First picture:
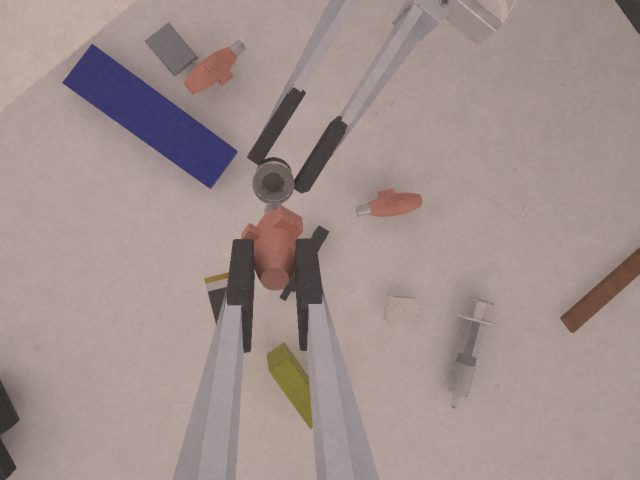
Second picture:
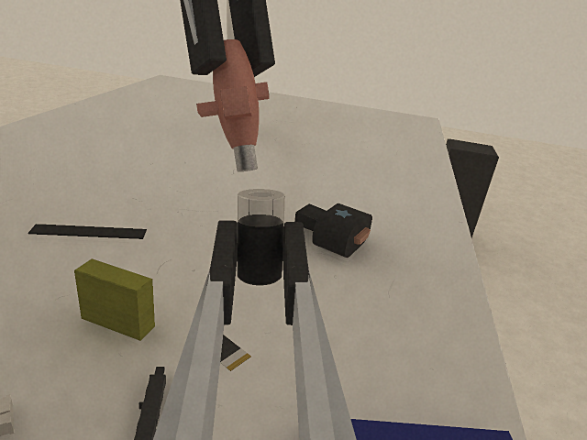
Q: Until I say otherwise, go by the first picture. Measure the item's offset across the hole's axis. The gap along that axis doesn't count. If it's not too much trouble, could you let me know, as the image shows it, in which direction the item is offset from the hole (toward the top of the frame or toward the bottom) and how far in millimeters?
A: Toward the bottom of the frame, 9.6 mm

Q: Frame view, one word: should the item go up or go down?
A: up

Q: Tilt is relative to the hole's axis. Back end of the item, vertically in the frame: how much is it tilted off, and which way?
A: 18°, down

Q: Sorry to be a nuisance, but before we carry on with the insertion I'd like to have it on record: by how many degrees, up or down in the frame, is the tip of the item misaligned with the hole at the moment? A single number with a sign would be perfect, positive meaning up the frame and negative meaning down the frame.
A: +18°

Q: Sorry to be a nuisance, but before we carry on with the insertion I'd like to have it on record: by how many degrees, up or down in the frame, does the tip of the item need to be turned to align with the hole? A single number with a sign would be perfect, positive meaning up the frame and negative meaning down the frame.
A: -18°
